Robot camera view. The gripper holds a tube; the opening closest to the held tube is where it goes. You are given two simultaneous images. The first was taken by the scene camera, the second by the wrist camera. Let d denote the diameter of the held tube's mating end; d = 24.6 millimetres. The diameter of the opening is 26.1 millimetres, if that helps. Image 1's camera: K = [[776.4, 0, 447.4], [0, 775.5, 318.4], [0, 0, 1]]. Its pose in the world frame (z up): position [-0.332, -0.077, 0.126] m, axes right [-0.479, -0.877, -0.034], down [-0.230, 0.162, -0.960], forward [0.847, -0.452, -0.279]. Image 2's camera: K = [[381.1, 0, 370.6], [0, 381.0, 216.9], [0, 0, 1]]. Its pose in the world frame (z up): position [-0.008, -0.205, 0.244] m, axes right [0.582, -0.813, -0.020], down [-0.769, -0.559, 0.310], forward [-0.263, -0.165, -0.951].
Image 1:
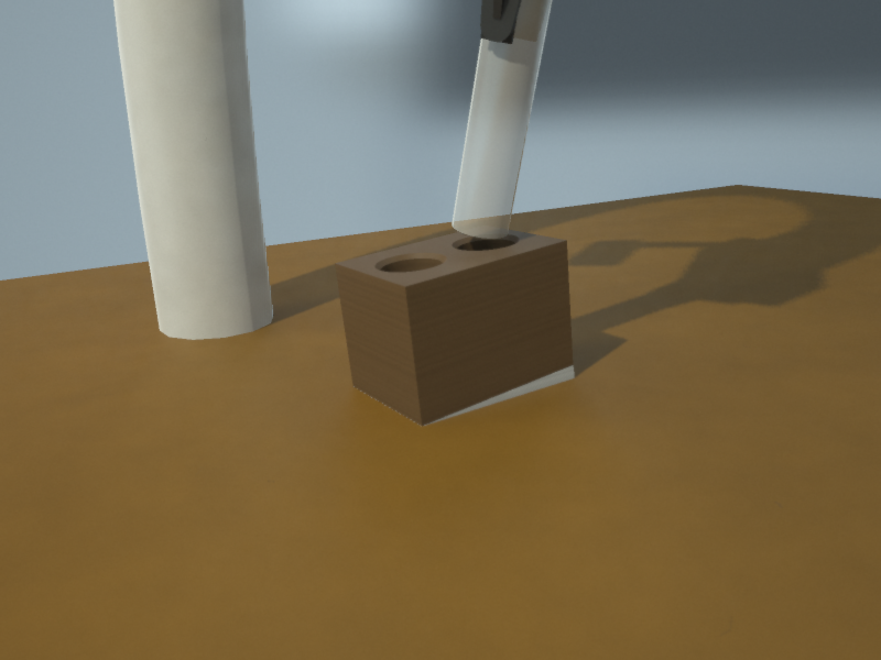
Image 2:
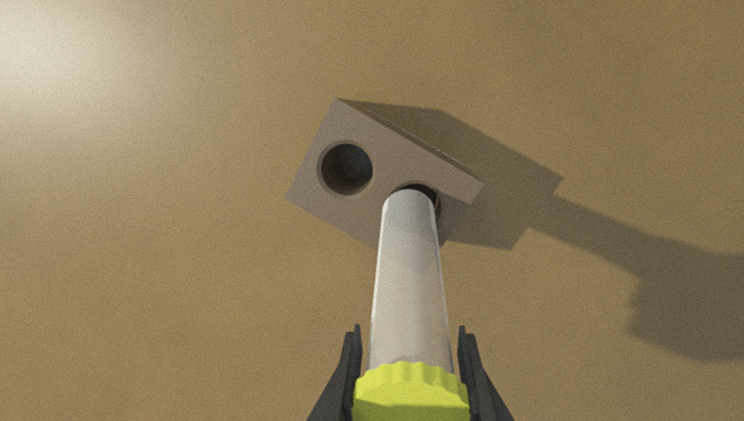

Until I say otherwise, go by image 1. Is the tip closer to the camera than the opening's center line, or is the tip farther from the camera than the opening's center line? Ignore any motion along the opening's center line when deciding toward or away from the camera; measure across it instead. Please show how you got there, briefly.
Image 1: tip at [479, 230], opening at [485, 242]
Image 2: tip at [408, 211], opening at [415, 209]
Let g be the gap along the axis, d the offset away from image 1's camera, and s the offset to the right in image 1
s ≈ -2.3 mm
In image 1 it looks 5.1 mm out along the axis: 0.97 g + 0.23 d = 5.1
In image 2 it looks -3.7 mm across the axis (right is positive): 0.95 d + 0.3 s = -3.7
Solving: g = 6.0 mm, d = -3.2 mm
Answer: closer

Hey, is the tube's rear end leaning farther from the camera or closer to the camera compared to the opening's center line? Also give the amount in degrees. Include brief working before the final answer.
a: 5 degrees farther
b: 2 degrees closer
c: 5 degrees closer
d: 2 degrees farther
If it were straight, the tube would be seen about 77° from end-on
It's seen about 72° from end-on
Its rear end leans 77 - 72 = 5° closer to the camera, so its tip points farther from the camera
Answer: c
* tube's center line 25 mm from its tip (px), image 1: [489, 174]
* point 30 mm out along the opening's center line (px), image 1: [480, 173]
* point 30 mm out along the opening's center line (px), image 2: [417, 227]
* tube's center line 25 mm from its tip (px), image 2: [408, 240]
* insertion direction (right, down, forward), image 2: [0.09, -0.27, 0.96]
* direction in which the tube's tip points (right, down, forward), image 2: [0.08, -0.52, 0.85]
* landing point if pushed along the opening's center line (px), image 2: [408, 208]
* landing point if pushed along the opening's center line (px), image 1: [480, 244]
